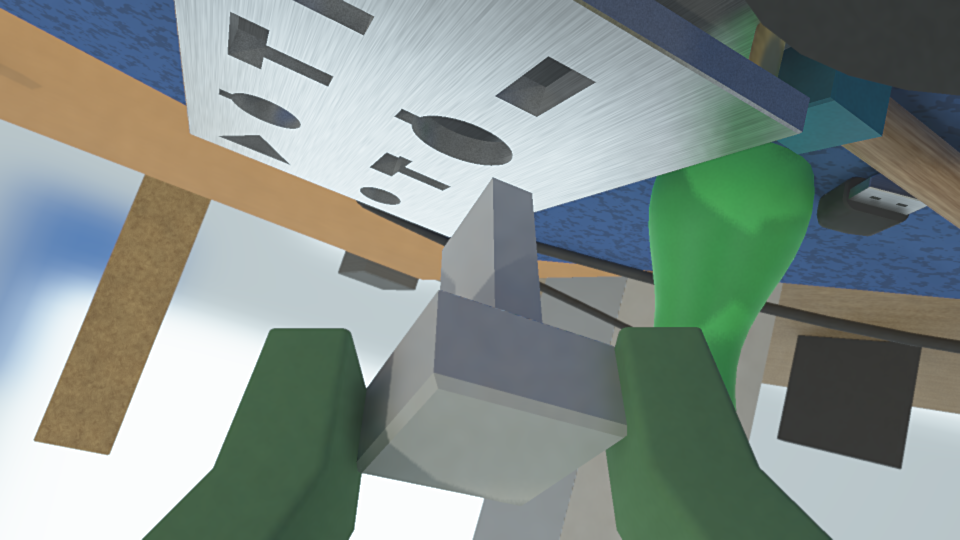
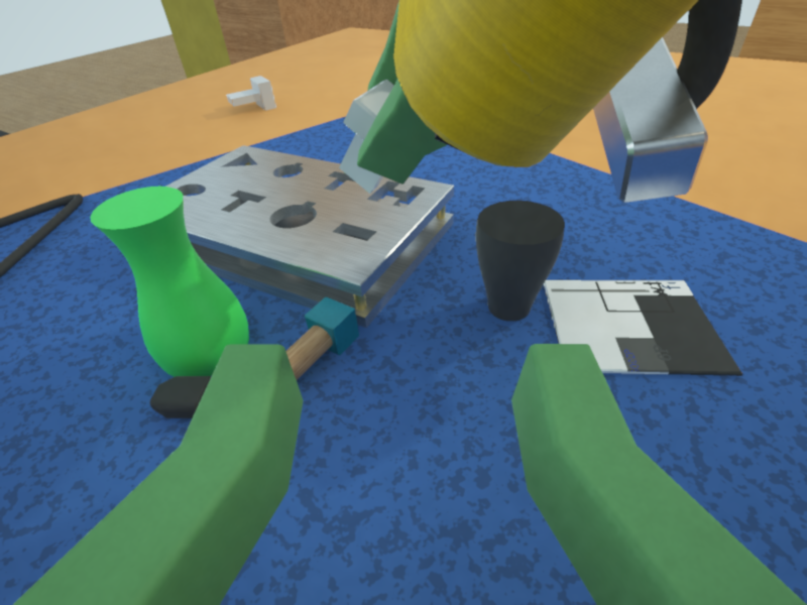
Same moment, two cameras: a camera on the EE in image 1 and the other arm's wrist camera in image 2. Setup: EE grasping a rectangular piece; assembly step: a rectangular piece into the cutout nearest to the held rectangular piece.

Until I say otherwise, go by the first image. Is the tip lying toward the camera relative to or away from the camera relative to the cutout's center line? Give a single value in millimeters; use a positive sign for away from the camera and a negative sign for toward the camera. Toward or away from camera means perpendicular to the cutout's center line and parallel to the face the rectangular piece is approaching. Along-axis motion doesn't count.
-4

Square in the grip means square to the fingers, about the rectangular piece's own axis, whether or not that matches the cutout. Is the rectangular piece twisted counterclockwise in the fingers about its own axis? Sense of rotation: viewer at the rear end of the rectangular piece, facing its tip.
no

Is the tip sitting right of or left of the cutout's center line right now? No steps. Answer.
left

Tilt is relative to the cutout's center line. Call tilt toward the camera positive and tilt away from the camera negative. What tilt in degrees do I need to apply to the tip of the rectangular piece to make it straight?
+32°

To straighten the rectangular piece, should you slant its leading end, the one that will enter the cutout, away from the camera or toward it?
toward
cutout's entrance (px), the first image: (542, 89)
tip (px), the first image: (485, 221)
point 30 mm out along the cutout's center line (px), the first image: (492, 252)
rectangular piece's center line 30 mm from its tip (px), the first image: (485, 387)
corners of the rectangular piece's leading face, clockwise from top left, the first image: (492, 175), (532, 191), (478, 260), (442, 248)
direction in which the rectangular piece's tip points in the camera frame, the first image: [0.00, -0.75, 0.66]
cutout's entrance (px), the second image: (354, 231)
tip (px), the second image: (358, 177)
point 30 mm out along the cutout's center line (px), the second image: (346, 172)
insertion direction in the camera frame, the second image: [0.05, 0.76, 0.65]
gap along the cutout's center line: 26 mm
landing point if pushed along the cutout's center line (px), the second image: (364, 228)
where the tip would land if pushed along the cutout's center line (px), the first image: (530, 73)
